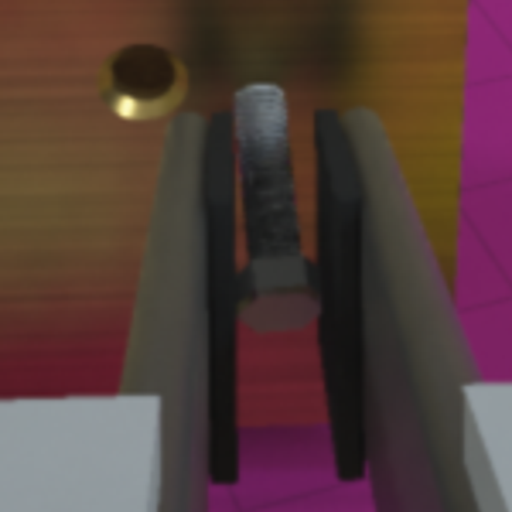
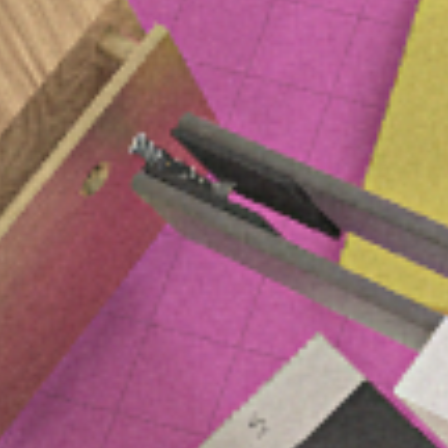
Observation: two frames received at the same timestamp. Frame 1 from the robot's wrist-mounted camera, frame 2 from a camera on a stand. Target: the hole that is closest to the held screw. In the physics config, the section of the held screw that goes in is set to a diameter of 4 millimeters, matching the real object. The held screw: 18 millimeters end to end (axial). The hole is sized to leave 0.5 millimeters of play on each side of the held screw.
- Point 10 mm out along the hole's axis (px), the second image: x=143, y=209
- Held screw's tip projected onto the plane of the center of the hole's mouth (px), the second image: x=130, y=140
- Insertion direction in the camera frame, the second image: [-0.84, -0.49, 0.22]
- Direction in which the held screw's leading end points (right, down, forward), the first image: [-0.12, -0.76, 0.64]
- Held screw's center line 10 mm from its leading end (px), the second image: x=186, y=175
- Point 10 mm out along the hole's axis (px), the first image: x=138, y=163
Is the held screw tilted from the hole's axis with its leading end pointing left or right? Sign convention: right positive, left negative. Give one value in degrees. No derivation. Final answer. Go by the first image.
-5
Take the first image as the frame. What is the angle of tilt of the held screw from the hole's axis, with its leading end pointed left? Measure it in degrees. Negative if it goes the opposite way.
5
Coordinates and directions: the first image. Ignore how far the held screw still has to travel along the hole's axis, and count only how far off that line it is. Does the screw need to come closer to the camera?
Yes.
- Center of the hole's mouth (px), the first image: x=142, y=81
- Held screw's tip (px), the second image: x=134, y=142
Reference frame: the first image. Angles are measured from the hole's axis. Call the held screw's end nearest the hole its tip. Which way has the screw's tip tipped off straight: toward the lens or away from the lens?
Toward the lens, by 22°.
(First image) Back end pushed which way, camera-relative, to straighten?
Toward the camera.
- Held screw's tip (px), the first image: x=258, y=98
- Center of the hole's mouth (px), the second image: x=95, y=179
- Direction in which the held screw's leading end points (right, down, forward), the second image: [-0.82, -0.55, -0.16]
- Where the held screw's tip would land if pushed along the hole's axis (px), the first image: x=258, y=91
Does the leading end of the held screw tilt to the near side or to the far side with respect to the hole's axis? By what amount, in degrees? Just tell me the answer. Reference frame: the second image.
22° to the near side
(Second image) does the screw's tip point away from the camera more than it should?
no
